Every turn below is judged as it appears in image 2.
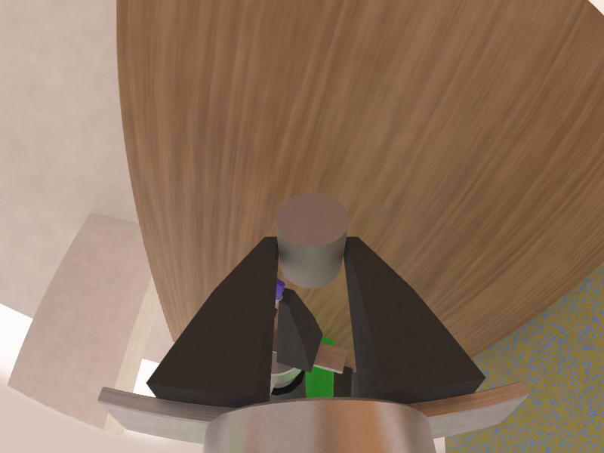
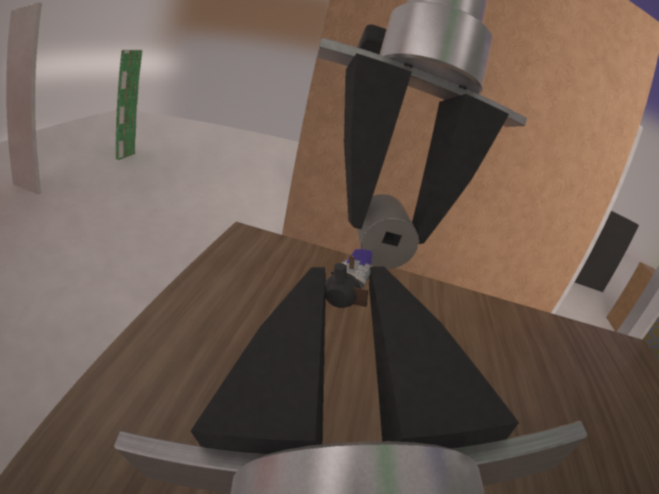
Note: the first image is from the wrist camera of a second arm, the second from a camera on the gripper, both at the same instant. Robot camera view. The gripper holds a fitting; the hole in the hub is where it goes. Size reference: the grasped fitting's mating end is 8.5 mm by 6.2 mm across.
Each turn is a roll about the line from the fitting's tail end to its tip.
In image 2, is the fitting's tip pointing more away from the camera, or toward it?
Away
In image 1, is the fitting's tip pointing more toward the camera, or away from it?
Toward
